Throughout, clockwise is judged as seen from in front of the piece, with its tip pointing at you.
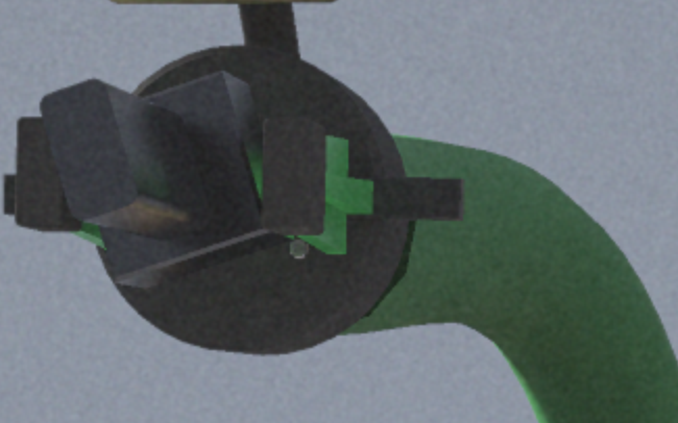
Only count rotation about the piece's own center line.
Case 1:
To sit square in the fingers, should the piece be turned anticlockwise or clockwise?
Clockwise
